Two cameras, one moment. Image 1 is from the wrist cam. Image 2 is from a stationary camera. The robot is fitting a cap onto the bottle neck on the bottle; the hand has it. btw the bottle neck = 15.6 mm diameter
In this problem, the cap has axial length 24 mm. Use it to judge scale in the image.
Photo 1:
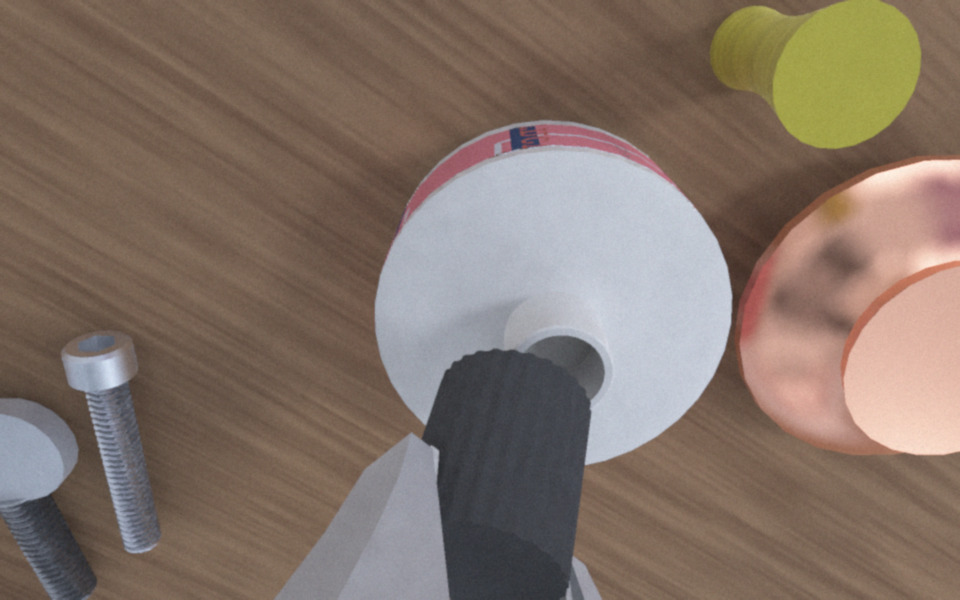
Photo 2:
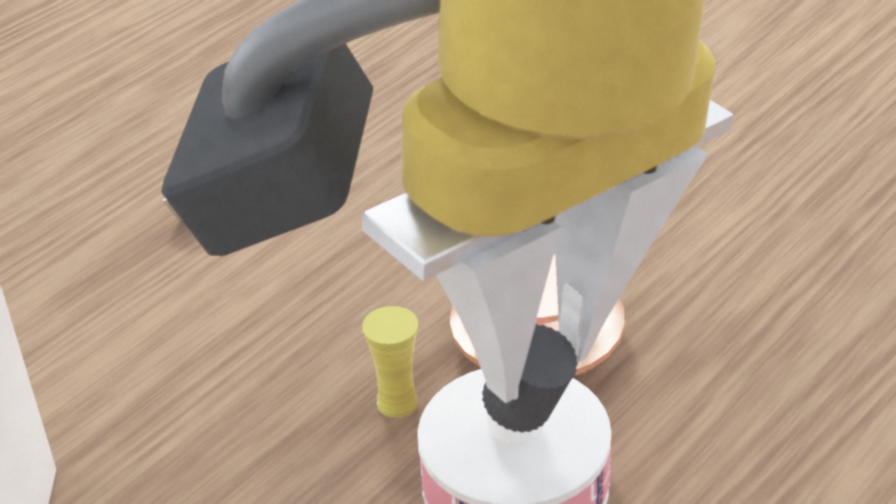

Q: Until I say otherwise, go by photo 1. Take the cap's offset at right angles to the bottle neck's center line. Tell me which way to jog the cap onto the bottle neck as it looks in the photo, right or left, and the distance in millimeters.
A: Right, 6.7 millimeters

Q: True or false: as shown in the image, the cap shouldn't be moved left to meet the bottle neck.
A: True

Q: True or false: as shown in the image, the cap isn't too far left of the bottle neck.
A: False

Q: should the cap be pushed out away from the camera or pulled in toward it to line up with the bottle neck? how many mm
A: pulled in toward the camera, 0.6 mm

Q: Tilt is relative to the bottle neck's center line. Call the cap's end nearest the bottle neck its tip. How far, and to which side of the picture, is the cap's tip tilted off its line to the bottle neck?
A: 14° to the right

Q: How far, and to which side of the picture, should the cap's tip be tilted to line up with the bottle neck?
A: 14° to the left

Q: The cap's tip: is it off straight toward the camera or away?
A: Toward, by 17°.

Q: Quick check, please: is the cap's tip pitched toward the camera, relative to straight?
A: Yes

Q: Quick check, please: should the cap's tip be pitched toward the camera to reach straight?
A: No
